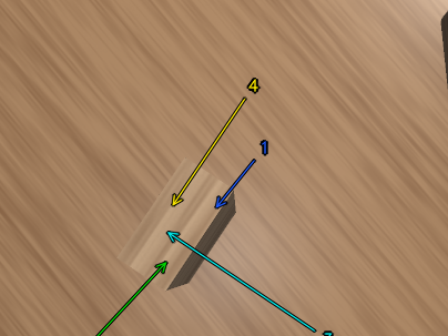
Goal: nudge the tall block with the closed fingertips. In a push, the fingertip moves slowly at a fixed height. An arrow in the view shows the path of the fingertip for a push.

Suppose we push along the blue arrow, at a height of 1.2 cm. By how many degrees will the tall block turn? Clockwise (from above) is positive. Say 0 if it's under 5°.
0
